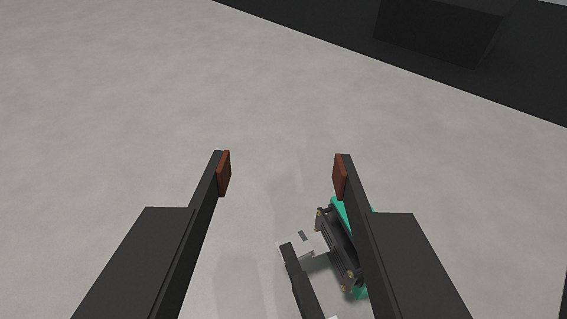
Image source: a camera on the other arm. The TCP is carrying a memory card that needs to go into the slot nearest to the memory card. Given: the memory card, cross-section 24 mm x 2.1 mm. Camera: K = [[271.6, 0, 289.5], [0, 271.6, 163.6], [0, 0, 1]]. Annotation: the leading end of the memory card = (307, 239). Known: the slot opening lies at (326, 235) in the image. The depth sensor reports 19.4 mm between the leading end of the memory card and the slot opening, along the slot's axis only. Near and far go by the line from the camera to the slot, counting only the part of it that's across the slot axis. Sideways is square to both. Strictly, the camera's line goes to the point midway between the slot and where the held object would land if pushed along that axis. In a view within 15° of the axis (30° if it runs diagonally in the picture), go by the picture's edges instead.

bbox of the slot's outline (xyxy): [320, 224, 331, 246]
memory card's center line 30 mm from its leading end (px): (281, 252)
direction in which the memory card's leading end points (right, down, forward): [0.88, -0.30, 0.37]
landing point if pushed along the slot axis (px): (325, 233)
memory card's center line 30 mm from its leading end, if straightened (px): (279, 249)
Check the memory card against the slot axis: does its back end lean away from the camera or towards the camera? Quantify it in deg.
towards, 6°
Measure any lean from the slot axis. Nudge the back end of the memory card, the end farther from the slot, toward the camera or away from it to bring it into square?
Away from it
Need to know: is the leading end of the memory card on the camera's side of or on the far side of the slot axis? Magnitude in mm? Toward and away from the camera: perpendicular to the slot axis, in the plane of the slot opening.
Can't tell exactly from this view: probably between 4.0 mm to the camera's side and 11.0 mm to the far side. I'd look again from closer, or from another side.
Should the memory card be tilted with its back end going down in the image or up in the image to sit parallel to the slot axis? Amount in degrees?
up, 6°
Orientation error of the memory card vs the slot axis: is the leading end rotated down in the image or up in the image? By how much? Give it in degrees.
up, 6°
